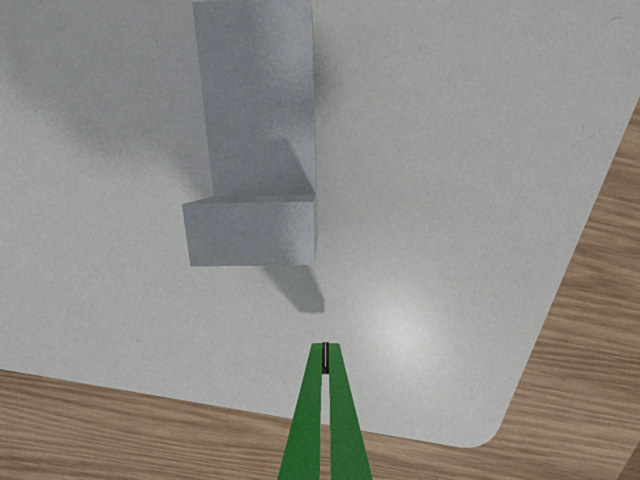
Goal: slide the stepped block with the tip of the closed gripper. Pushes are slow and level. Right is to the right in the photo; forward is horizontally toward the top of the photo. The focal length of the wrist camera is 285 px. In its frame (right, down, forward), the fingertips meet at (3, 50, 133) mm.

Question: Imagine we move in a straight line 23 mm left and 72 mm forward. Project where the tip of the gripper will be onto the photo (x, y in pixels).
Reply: (270, 192)

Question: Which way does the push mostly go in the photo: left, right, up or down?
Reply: up

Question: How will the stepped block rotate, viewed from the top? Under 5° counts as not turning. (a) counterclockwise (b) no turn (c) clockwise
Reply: b
